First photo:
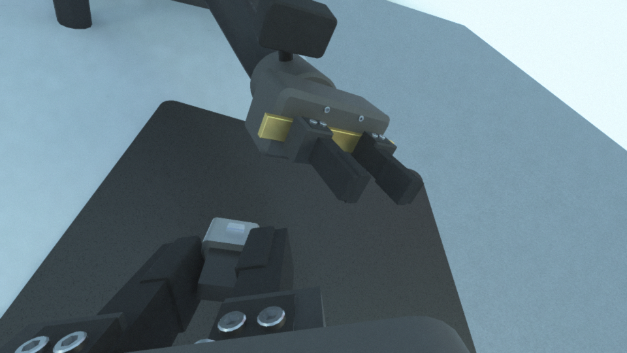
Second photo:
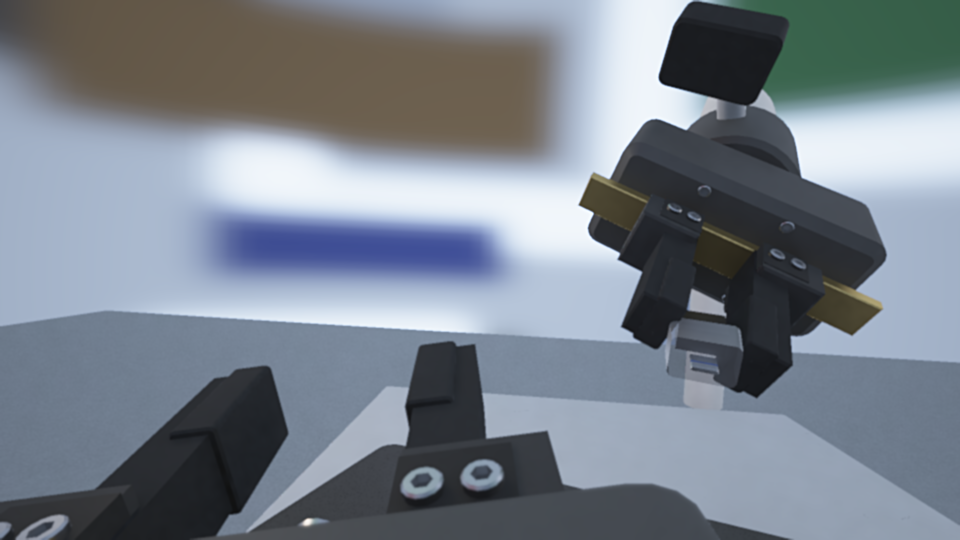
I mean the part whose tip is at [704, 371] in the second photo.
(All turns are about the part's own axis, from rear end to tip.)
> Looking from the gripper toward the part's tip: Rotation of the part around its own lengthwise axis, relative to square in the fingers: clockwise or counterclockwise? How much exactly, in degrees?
20.8° clockwise
